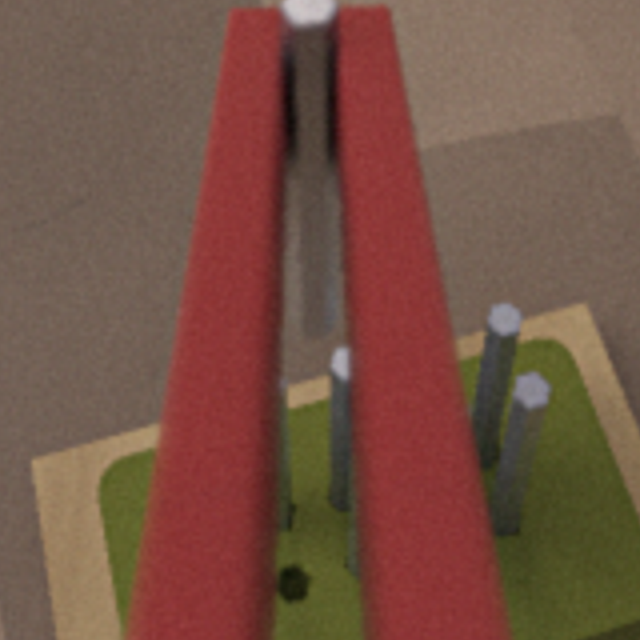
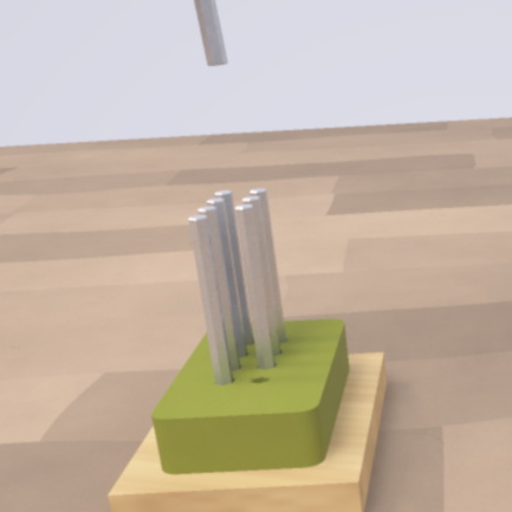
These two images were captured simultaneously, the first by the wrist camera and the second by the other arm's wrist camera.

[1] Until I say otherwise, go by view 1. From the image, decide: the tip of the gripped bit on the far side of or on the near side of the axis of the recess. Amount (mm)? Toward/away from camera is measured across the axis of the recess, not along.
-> Far side, 0.5 mm
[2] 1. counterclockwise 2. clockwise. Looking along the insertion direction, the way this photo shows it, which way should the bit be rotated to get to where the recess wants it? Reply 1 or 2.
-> 1
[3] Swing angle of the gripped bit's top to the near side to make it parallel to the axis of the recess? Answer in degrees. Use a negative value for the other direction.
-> 4
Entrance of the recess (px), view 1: [293, 583]
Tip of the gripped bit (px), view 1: [314, 320]
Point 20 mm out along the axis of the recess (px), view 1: [289, 511]
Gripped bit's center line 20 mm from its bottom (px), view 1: [312, 163]
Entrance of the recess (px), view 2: [260, 379]
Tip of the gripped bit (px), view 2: [217, 65]
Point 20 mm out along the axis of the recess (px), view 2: [245, 278]
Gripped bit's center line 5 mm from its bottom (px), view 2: [211, 34]
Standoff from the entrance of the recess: 57.2 mm
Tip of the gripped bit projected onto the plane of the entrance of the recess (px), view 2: [262, 374]
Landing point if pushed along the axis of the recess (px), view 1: [318, 575]
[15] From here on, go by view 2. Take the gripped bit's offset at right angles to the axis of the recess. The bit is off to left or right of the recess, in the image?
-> Right
